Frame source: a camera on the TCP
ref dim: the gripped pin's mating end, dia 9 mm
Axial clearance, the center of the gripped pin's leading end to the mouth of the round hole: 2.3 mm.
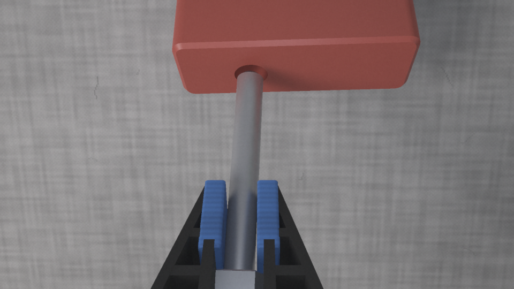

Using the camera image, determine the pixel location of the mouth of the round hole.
(251, 74)
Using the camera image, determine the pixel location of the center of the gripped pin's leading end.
(250, 75)
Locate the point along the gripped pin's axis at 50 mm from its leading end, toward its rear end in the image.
(242, 211)
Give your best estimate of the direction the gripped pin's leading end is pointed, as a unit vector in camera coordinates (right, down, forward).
[0.04, -0.89, 0.46]
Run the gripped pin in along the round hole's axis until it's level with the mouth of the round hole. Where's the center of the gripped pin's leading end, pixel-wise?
(250, 70)
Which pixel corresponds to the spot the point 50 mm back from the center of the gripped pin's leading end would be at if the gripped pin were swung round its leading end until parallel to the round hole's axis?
(249, 212)
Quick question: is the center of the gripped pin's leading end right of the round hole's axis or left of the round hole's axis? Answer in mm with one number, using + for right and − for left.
-0.2
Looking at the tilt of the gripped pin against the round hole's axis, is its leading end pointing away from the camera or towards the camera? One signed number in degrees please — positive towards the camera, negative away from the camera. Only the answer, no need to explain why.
0
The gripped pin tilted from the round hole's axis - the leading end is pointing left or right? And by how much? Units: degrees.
Right, 2 deg
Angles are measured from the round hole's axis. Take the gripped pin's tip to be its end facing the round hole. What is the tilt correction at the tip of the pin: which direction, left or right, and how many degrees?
Left, 2°
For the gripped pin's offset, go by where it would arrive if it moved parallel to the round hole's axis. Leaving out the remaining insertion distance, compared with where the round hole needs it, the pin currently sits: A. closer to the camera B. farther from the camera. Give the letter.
A
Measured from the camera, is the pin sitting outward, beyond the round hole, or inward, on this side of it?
Inward
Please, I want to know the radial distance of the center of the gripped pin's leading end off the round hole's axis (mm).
2.8 mm
